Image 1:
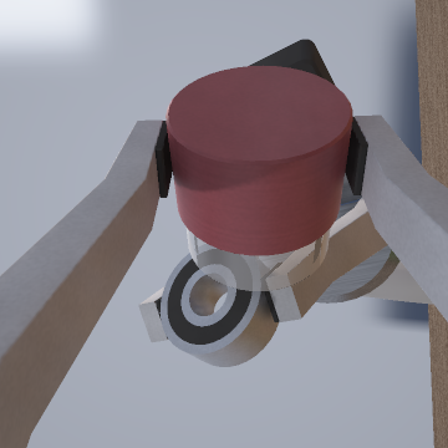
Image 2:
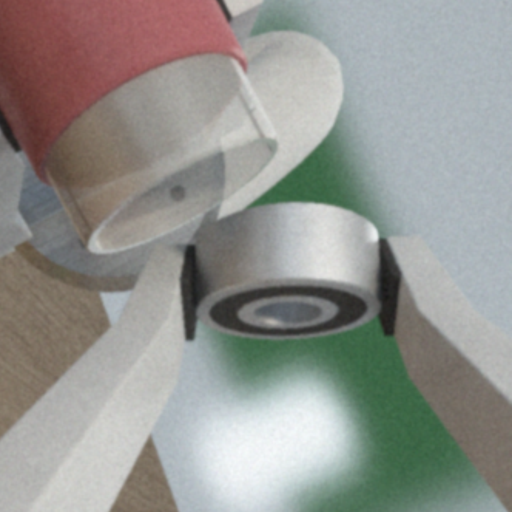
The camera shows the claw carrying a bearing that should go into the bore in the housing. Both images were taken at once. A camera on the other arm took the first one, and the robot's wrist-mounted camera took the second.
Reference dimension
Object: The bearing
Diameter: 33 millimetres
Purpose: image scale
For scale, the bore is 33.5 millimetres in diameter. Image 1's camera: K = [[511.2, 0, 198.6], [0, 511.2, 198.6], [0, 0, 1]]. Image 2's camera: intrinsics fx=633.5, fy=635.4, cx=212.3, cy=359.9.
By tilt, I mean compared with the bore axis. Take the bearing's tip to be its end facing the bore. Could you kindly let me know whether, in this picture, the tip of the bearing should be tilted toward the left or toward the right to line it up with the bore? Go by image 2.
The tip should be tilted toward the left.
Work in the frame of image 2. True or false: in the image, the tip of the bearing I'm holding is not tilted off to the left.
True
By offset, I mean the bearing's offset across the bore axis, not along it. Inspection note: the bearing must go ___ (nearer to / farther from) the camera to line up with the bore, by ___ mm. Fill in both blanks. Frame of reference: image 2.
Nearer to, 10.4 mm
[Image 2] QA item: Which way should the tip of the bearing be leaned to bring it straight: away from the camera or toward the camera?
The tip should be leaned 20° toward the camera.
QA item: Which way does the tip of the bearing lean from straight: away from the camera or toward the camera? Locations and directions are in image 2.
The tip leans 20° away from the camera.
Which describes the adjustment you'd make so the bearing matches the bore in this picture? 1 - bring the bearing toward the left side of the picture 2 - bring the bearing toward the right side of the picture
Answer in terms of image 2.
1
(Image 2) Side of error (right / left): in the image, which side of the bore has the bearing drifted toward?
Right
